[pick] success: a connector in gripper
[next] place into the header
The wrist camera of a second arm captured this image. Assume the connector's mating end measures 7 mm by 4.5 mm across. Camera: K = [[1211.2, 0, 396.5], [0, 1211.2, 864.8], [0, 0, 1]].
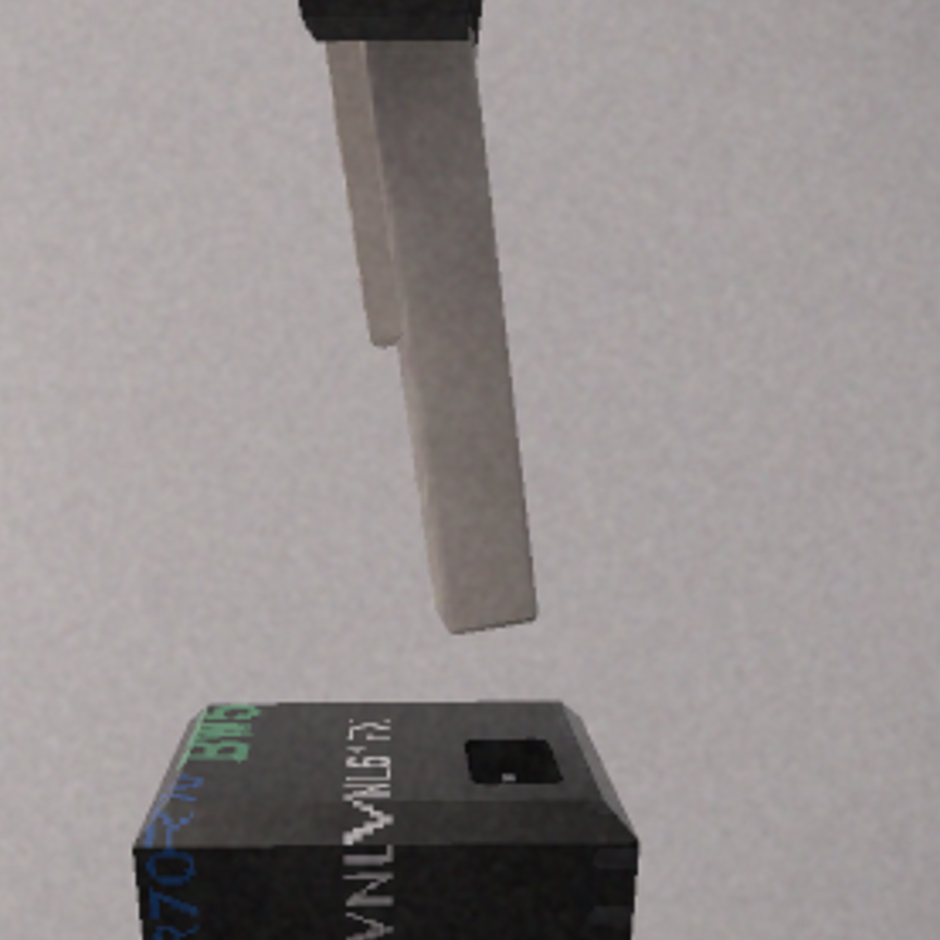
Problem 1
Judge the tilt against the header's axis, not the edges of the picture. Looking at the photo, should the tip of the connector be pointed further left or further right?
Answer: It should be pointed further left.

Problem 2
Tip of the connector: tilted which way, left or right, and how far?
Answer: 9° to the right

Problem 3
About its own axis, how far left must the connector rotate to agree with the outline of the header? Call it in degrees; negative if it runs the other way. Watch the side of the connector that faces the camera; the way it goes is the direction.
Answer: 4

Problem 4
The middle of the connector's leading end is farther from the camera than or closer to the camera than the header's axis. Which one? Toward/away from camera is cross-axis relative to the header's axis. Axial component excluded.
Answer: Closer

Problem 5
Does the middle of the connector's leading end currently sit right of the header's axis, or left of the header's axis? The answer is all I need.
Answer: Left

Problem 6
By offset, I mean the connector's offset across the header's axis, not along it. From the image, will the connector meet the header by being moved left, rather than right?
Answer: No
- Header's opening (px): x=511, y=760
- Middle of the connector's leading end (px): x=485, y=616
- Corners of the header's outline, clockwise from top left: x=463, y=739, x=547, y=738, x=564, y=784, x=471, y=784
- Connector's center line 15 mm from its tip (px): x=443, y=296
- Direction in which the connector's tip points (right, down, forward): [0.16, 0.91, 0.38]
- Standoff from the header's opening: 10.3 mm
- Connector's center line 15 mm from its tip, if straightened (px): x=493, y=291
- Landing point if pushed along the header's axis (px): x=480, y=803
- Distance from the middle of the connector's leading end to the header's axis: 7.1 mm
